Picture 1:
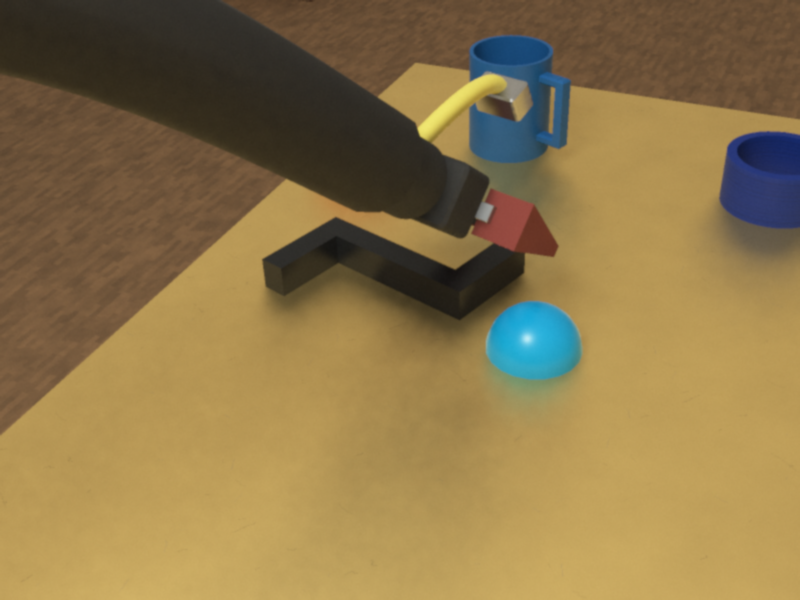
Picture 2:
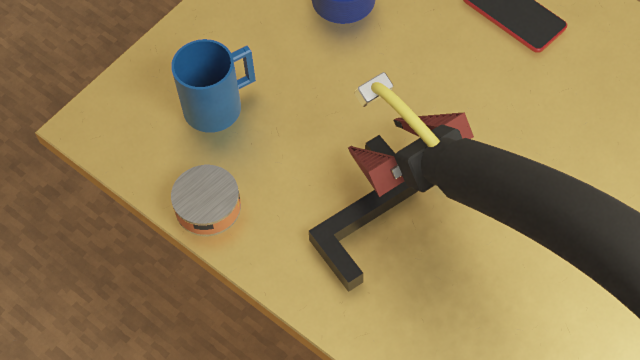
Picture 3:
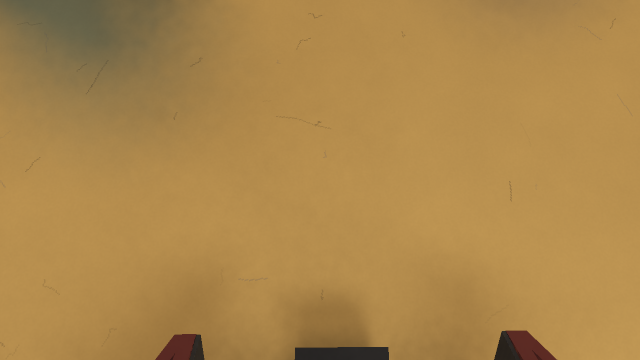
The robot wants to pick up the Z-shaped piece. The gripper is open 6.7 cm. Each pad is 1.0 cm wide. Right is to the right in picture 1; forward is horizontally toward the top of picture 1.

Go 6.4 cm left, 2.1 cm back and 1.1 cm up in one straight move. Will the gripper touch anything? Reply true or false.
false
